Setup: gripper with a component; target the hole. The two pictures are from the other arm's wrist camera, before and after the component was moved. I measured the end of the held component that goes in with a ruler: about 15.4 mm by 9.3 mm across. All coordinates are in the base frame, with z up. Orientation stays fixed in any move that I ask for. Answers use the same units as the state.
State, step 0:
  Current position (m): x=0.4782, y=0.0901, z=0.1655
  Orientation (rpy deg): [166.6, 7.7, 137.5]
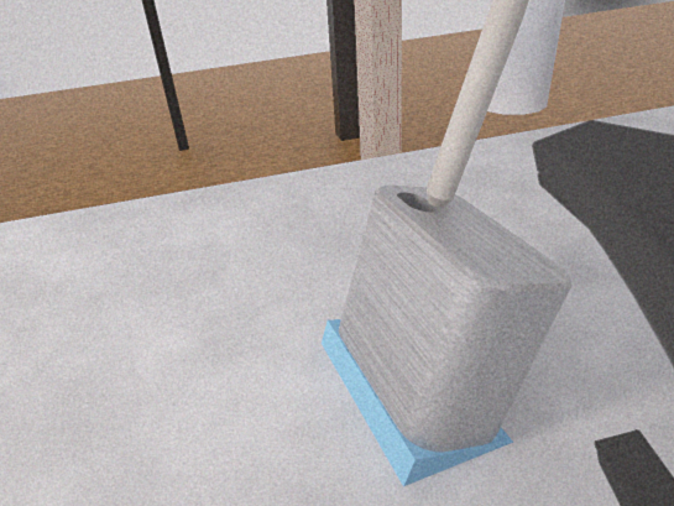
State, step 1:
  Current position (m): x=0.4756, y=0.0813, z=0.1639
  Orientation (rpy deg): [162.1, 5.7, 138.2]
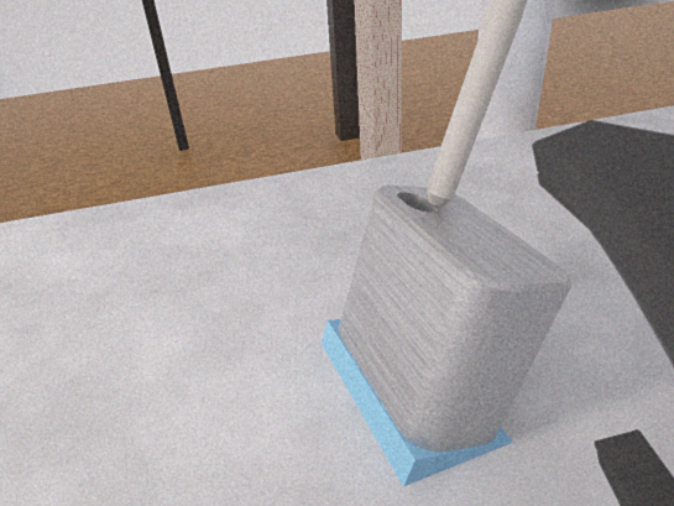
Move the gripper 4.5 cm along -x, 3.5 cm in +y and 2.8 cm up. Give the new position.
x=0.4306, y=0.1163, z=0.1919
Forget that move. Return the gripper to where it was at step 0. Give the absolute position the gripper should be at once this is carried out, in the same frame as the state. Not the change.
x=0.4782, y=0.0901, z=0.1655
